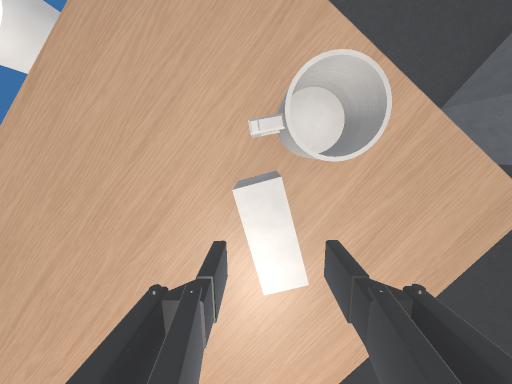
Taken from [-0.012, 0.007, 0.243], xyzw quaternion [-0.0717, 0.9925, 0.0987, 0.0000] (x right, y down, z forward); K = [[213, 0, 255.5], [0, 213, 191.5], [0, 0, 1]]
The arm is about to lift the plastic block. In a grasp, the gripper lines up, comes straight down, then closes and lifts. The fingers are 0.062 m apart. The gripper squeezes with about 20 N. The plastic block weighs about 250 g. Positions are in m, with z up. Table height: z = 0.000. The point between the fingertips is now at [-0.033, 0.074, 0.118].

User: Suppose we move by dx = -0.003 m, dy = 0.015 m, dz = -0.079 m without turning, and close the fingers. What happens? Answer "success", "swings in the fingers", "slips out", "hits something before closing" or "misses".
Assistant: success

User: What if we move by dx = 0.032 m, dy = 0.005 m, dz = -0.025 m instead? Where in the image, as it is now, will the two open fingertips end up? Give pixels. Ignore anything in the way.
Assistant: [189, 242] and [271, 242]

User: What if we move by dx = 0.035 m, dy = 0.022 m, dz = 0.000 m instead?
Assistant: [171, 281] and [265, 281]

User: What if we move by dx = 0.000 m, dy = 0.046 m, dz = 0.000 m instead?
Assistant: [219, 319] and [310, 319]

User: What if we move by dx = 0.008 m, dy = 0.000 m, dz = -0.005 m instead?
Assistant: [215, 253] and [309, 253]

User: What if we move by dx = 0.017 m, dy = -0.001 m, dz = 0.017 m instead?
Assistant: [191, 269] and [303, 268]

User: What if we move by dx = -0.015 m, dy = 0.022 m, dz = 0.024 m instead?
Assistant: [243, 321] and [357, 322]

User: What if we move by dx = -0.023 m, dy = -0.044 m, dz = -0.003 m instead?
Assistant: [273, 197] and [375, 196]

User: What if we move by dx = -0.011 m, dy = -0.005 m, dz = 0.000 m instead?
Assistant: [244, 254] and [342, 254]
